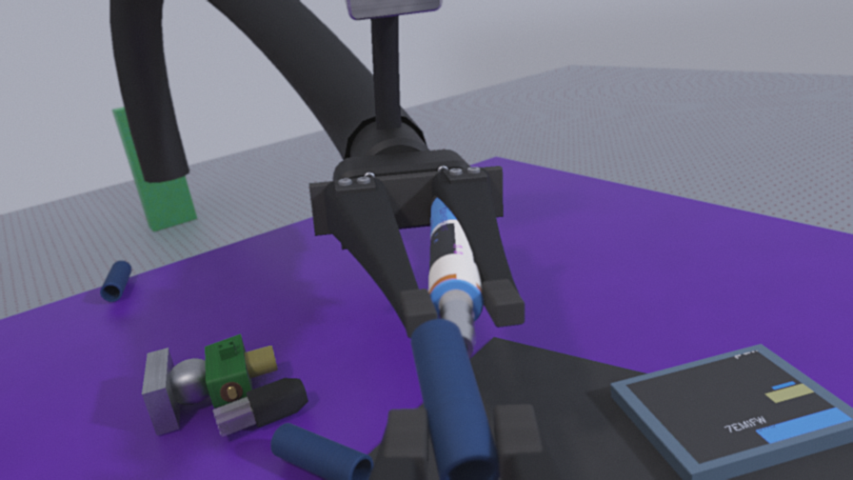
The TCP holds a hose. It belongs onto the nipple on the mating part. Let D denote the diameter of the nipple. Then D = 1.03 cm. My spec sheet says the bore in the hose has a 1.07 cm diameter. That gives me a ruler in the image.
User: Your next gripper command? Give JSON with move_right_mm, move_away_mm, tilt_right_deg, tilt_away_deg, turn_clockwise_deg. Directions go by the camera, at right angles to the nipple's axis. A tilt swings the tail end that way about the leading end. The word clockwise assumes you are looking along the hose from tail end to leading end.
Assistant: {"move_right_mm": 5.8, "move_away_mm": 4.7, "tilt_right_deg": -10, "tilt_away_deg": -16, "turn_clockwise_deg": 0}
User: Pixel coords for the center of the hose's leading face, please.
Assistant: [435, 337]
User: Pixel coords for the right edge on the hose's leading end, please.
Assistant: [461, 333]
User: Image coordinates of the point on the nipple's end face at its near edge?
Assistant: [458, 335]
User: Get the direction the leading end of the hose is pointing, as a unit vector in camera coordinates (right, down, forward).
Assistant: [-0.17, -0.58, 0.80]
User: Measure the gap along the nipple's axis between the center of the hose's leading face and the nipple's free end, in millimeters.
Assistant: 2.2 mm
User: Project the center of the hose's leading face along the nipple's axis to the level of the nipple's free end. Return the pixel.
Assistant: [435, 333]
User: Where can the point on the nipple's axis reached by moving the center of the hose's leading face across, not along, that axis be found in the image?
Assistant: [458, 353]
